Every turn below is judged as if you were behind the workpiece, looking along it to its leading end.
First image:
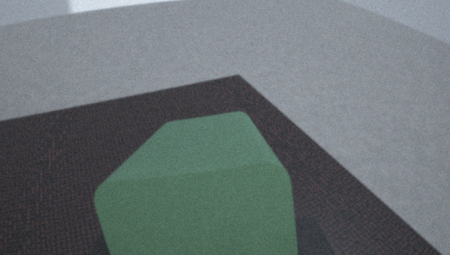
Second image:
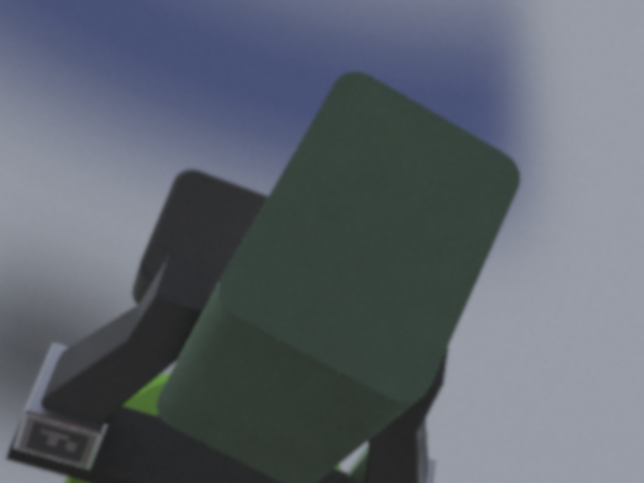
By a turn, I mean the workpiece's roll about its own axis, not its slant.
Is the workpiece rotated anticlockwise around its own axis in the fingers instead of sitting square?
yes
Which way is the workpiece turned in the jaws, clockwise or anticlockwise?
anticlockwise
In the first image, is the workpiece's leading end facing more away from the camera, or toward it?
away
